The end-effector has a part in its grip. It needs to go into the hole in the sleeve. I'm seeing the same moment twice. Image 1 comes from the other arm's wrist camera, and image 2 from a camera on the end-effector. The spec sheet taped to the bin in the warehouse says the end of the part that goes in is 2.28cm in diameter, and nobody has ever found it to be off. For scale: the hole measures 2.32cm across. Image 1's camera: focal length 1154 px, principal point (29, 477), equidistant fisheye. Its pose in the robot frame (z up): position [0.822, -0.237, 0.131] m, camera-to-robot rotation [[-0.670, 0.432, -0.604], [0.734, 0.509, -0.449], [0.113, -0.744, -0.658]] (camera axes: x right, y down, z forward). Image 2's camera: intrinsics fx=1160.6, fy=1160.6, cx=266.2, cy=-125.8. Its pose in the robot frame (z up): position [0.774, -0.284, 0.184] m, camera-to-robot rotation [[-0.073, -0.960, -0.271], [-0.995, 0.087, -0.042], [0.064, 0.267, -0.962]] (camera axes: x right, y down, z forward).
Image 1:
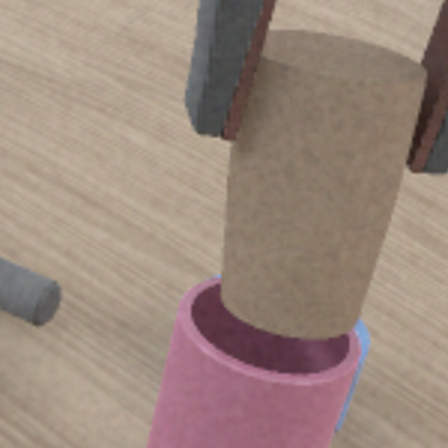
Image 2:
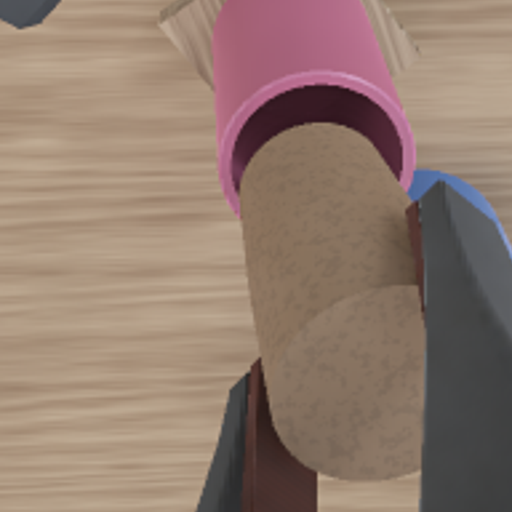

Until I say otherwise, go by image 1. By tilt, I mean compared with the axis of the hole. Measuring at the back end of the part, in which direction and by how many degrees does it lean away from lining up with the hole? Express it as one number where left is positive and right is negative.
+4°

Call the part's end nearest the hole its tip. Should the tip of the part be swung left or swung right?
It should be swung left.

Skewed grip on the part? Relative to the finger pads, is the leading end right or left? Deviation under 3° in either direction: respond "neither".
Right

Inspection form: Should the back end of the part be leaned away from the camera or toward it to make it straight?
The back end should be leaned 5° toward the camera.

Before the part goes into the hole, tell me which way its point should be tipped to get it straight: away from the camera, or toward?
Away

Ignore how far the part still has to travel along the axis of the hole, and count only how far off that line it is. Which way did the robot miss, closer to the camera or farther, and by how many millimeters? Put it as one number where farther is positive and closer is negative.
+1 mm

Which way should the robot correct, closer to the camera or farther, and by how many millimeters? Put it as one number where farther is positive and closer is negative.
-1 mm
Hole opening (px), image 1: (271, 324)
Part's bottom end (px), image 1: (289, 304)
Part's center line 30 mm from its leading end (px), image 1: (327, 100)
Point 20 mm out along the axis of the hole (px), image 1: (305, 200)
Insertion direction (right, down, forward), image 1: [-0.11, 0.74, 0.66]
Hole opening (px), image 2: (317, 163)
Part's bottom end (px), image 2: (313, 189)
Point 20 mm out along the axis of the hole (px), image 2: (335, 250)
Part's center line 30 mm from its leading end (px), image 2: (370, 344)
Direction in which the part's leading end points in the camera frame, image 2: [-0.17, -0.30, 0.94]
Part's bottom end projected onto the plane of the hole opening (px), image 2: (310, 176)
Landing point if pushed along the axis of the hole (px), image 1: (284, 323)
